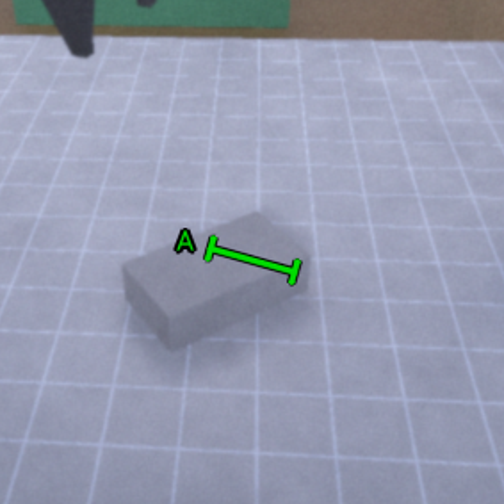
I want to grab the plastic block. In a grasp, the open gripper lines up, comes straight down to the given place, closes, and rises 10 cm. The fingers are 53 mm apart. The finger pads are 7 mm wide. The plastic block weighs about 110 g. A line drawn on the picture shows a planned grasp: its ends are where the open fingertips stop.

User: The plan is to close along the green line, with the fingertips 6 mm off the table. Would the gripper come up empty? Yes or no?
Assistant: Yes
